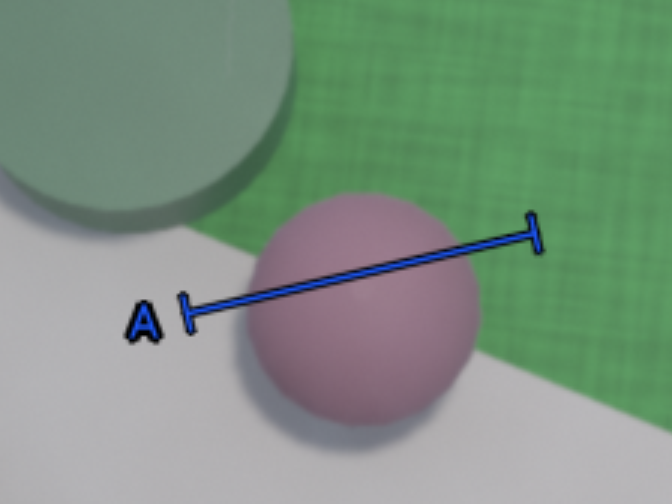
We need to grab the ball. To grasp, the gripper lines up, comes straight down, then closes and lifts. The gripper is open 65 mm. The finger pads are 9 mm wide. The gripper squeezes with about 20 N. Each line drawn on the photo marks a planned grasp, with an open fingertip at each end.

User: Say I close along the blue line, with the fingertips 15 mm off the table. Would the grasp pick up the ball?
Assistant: Yes
